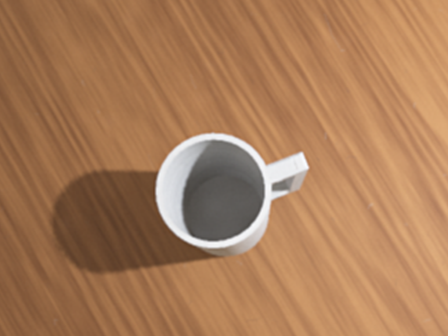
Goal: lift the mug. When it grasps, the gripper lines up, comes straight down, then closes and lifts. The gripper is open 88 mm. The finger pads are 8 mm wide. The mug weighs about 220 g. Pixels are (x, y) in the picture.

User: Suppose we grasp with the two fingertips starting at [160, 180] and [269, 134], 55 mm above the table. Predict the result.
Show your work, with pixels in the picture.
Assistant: Way in: clear.
The fingers overlap it by 44 mm from their tips.
They only catch its edge, so the first finger pushes it aside.
Answer: A finger catches its edge, and pushes it aside.
